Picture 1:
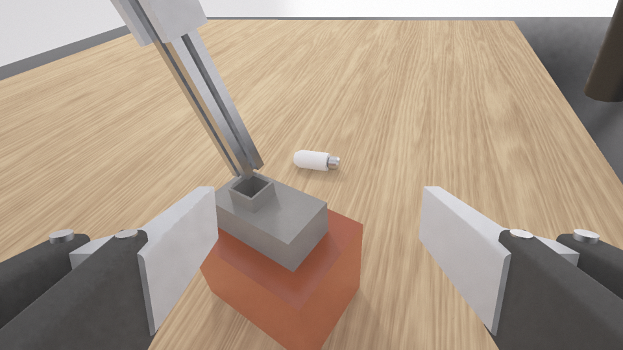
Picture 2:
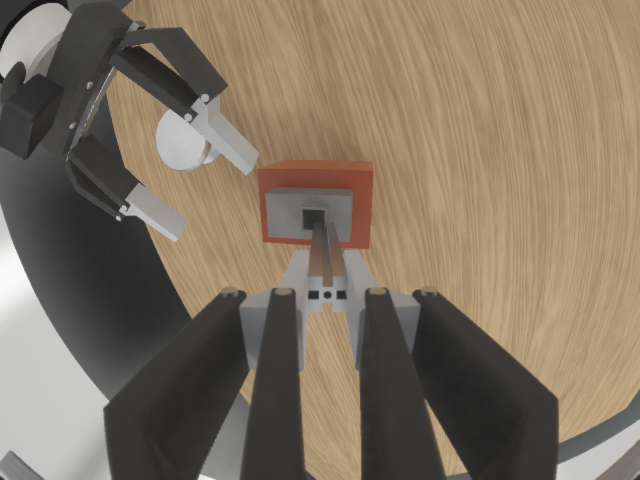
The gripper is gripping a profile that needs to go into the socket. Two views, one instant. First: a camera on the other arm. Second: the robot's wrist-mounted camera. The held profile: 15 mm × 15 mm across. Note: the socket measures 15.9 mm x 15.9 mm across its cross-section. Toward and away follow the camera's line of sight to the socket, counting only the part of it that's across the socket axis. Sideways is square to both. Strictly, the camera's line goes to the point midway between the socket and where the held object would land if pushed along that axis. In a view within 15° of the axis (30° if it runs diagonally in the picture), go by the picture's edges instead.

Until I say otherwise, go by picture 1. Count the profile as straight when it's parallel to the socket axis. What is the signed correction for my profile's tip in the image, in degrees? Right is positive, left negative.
-12°
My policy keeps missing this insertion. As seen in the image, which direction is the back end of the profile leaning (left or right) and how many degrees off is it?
Left, 12 degrees
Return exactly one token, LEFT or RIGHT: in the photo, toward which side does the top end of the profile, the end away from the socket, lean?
LEFT
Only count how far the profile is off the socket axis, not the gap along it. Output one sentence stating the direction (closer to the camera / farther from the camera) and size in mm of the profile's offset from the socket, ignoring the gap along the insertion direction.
The profile is 11.2 mm farther from the camera.
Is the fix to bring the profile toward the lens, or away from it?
Toward the lens, 11.2 mm.
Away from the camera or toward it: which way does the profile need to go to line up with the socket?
toward
